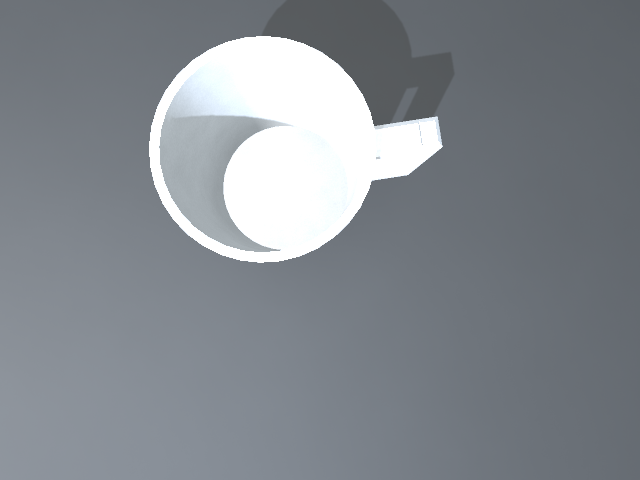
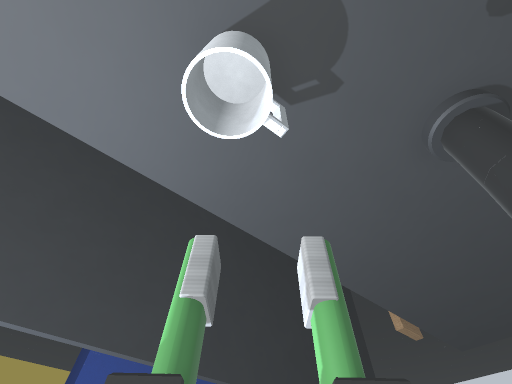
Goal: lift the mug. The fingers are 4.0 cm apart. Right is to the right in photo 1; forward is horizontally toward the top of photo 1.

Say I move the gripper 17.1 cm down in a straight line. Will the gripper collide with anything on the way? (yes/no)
yes
